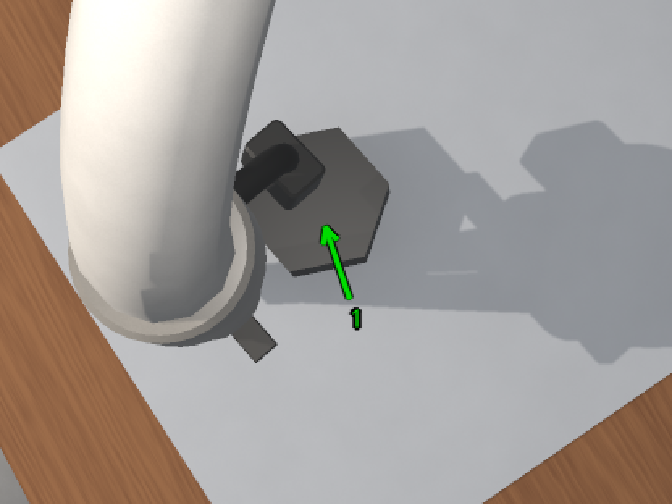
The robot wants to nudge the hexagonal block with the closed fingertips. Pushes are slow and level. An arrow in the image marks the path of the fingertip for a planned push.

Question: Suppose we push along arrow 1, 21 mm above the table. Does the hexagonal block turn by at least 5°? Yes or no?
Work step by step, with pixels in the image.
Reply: The push goes from (349, 297) to (325, 228).
In the image, it goes mostly up.
The center of mass is at (316, 203).
The push's line passes through the center of mass.
Pushing up, through the center of mass, slides it with almost no turn.
Answer: No
